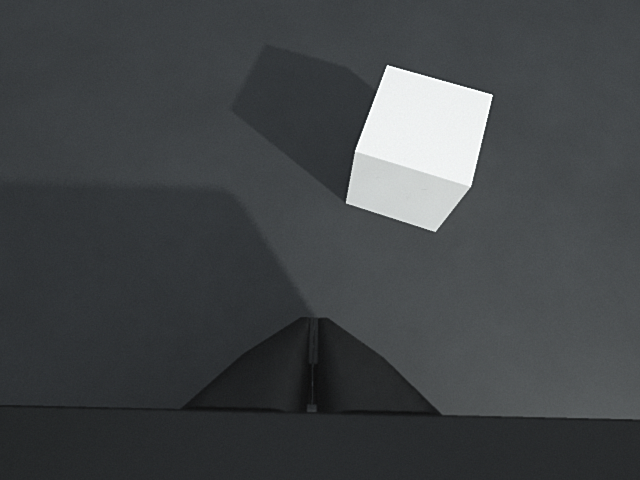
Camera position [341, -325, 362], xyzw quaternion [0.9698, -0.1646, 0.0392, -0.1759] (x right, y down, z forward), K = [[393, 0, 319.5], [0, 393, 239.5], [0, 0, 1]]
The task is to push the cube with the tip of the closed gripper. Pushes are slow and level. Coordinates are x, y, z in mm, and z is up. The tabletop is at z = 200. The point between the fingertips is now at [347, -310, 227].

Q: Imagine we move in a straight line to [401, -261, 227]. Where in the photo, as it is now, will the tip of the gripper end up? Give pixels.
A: [402, 173]

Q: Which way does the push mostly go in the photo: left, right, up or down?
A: up

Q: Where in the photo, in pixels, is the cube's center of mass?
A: [412, 153]

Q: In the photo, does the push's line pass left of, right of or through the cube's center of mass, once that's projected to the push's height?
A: Through it

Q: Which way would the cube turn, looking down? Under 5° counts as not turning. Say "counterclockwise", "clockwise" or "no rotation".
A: no rotation

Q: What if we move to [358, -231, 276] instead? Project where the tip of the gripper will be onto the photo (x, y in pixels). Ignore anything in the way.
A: [261, 40]

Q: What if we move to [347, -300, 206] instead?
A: [305, 320]

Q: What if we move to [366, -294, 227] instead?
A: [347, 276]

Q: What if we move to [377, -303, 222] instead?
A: [384, 292]

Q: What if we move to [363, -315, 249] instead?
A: [372, 328]

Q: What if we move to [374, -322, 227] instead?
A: [400, 345]
